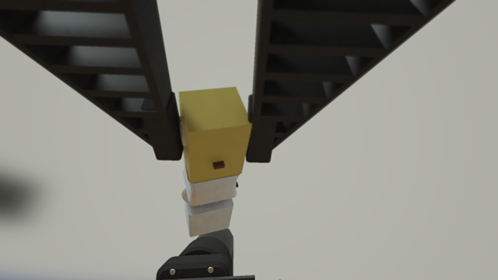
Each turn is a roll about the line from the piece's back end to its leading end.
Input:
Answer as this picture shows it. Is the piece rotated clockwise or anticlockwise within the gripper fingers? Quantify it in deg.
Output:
18 deg anticlockwise
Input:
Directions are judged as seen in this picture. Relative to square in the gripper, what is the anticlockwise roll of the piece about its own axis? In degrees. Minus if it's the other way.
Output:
18
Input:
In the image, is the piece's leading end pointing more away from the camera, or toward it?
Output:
away
